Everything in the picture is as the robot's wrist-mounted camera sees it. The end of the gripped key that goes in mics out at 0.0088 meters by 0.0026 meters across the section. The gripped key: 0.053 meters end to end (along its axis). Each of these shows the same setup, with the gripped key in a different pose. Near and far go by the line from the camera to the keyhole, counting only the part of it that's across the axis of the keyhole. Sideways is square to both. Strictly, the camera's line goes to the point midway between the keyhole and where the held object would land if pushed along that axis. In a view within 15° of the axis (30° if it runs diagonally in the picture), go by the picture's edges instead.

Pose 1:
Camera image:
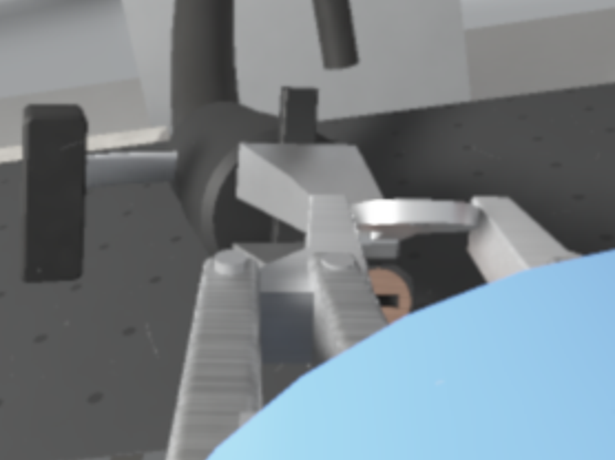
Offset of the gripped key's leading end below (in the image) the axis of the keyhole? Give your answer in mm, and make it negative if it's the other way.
-16
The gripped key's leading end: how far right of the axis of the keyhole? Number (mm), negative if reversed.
+1
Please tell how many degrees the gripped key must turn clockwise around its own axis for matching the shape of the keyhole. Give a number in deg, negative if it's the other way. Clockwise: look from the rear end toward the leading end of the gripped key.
0
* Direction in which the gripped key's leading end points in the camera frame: [0.03, 0.26, 0.96]
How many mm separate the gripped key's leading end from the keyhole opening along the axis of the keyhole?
Unclear from nearly end-on: about 0 to 10 mm. A side view would settle it.

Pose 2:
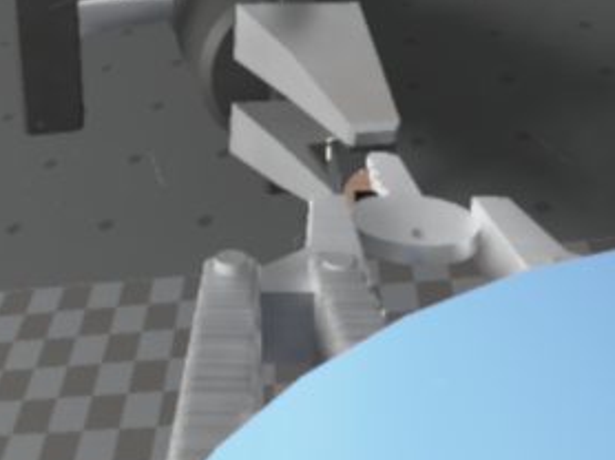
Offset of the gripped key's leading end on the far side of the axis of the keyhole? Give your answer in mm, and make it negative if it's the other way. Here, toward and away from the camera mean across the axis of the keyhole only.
-9
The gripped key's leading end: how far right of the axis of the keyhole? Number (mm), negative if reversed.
+5
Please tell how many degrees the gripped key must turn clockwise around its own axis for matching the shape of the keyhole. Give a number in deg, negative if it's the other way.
0
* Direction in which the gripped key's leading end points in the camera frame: [0.01, -0.22, 0.97]
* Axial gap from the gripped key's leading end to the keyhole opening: 0 mm

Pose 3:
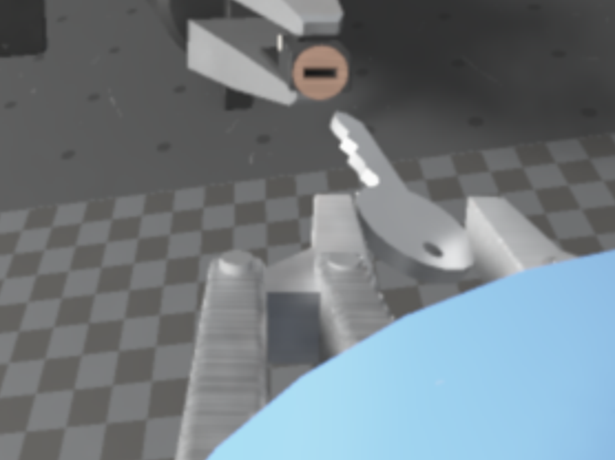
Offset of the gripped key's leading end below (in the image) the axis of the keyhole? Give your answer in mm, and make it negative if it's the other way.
+4
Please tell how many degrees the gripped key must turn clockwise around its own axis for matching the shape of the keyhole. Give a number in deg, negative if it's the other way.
-18
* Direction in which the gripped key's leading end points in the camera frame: [-0.23, -0.48, 0.84]
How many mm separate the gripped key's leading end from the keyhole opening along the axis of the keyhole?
Unclear from nearly end-on: about 19 to 39 mm. A side view would settle it.
